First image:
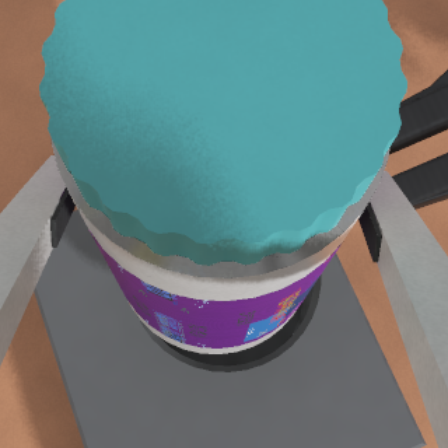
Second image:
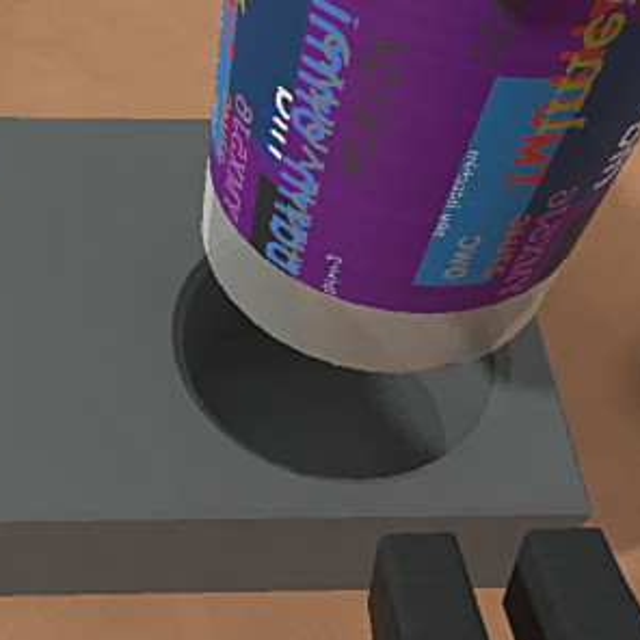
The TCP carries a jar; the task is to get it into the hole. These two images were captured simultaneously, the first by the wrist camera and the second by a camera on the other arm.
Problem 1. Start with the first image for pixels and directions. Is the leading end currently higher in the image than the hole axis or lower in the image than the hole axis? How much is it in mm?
0.0 mm
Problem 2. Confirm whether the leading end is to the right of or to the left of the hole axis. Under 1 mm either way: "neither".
left
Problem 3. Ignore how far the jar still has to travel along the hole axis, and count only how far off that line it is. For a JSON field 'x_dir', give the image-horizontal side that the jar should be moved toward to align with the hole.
right
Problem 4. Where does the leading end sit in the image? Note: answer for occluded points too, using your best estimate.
[215, 257]
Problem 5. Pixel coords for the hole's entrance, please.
[225, 273]
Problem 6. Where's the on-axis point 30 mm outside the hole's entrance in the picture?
[227, 248]
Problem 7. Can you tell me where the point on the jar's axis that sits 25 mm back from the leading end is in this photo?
[216, 234]
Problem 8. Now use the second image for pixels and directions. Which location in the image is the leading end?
[372, 241]
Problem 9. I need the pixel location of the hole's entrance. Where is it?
[341, 336]
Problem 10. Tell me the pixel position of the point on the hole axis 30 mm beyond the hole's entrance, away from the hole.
[383, 205]
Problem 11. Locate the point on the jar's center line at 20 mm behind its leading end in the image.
[406, 136]
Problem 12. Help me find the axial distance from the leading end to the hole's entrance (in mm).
19.6
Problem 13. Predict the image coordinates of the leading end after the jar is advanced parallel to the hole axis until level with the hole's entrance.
[345, 322]
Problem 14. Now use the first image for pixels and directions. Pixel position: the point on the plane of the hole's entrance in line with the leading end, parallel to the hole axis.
[214, 273]
